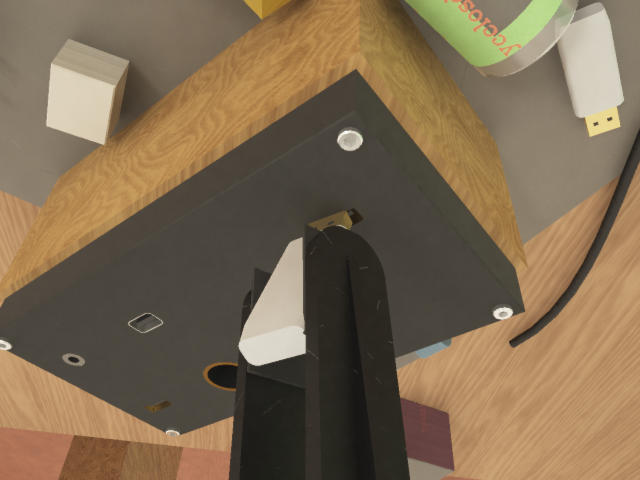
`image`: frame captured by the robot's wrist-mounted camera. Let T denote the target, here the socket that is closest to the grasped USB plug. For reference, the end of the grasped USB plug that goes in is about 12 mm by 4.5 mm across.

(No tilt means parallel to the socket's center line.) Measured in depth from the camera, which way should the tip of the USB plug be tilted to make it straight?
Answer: Toward the camera

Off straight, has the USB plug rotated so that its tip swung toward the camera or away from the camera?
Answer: Away from the camera

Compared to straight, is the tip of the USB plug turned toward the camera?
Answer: No

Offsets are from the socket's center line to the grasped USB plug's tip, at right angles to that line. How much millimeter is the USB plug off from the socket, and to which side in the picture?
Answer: 3 mm to the left

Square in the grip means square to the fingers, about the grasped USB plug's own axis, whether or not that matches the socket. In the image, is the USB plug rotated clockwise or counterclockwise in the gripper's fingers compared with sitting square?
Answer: clockwise

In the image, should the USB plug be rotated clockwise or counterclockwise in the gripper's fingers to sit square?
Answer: counterclockwise

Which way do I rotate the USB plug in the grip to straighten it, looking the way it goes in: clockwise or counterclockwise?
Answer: counterclockwise

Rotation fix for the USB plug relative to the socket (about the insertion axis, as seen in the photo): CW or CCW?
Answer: CCW

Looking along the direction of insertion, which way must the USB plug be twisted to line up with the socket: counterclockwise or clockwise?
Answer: counterclockwise

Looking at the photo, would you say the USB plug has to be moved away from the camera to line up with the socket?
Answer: Yes

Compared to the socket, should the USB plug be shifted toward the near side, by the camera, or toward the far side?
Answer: Toward the far side, 1 mm.

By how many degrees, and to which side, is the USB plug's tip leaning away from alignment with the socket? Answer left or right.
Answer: 10 degrees, right

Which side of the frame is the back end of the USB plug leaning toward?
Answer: Left

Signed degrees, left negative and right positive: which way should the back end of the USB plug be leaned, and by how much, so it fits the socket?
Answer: +10°
